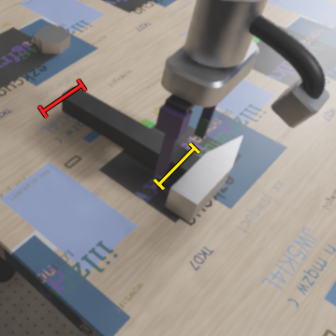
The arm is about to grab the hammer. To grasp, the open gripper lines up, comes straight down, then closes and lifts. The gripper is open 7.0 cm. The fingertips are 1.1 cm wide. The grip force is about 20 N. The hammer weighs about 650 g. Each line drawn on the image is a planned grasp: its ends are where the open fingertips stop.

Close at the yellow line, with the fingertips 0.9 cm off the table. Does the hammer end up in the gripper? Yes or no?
Yes
